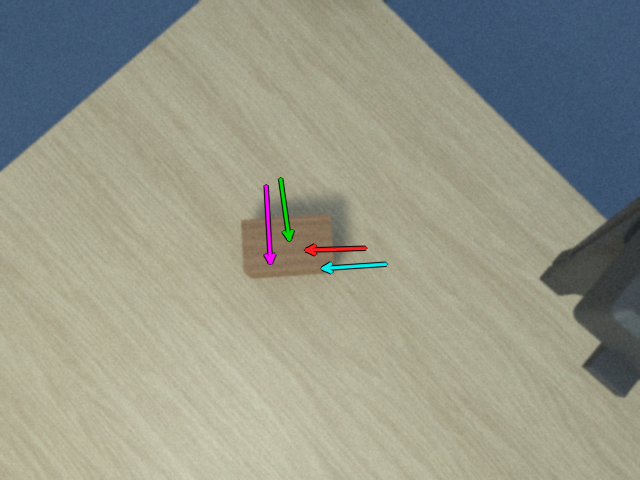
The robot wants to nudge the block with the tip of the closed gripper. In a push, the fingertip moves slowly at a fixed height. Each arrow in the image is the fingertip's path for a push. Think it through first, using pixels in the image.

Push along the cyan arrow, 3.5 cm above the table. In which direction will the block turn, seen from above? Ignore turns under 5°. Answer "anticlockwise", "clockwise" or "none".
Center of mass: [289, 247]
Path: [385, 264] to [323, 268]
Looking along the push, its line passes 1.7 cm left of the center of mass.
Pushing on the left turns it clockwise.
Answer: clockwise
